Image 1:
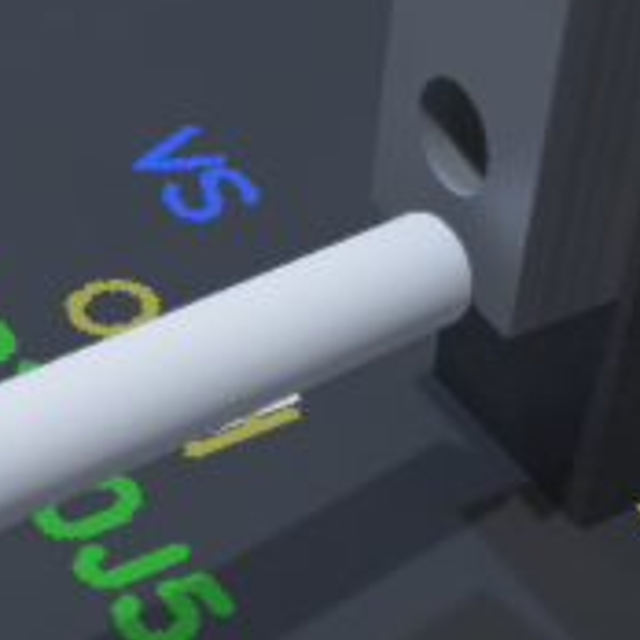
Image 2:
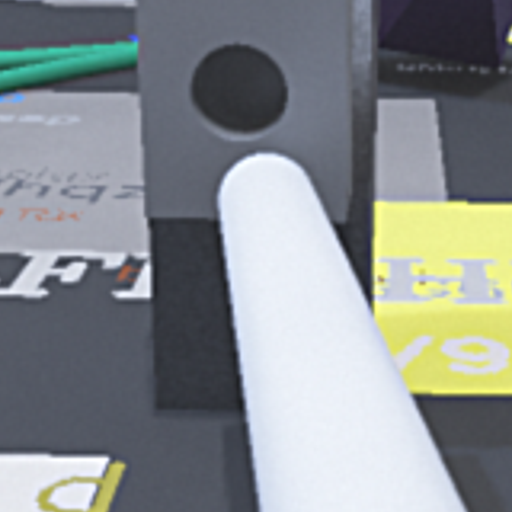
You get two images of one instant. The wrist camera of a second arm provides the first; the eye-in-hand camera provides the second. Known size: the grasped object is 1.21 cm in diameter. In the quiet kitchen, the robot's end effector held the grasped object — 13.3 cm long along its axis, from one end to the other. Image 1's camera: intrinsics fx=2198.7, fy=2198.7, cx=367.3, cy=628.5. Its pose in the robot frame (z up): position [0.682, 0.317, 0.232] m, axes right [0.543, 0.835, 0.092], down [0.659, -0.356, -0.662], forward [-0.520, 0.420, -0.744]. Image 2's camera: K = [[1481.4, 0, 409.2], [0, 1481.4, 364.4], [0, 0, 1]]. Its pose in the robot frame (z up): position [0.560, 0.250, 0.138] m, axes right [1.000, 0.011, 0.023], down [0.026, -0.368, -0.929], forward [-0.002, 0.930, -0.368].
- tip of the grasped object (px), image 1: (430, 268)
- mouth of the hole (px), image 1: (452, 136)
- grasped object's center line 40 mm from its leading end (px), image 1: (128, 400)
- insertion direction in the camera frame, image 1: [0.83, -0.36, 0.42]
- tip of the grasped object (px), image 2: (266, 202)
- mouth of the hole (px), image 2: (239, 93)
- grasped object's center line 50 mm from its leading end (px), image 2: (296, 301)
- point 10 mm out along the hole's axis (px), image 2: (229, 109)
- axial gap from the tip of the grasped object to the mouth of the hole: 0.0035 m
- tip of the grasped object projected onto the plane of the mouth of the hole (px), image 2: (269, 194)
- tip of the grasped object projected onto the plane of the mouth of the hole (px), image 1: (457, 259)
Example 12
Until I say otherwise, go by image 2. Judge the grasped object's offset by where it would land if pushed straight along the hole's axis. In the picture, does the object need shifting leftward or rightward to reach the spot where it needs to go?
It needs shifting leftward.
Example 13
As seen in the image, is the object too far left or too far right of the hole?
Too far right
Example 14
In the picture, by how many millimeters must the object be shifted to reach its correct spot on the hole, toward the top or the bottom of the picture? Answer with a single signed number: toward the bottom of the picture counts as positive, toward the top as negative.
-13.2 mm
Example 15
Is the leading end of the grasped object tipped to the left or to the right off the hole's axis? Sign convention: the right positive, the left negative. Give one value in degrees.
-9.1
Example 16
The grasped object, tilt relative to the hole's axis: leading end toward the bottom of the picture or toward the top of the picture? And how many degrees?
down, 4.3°
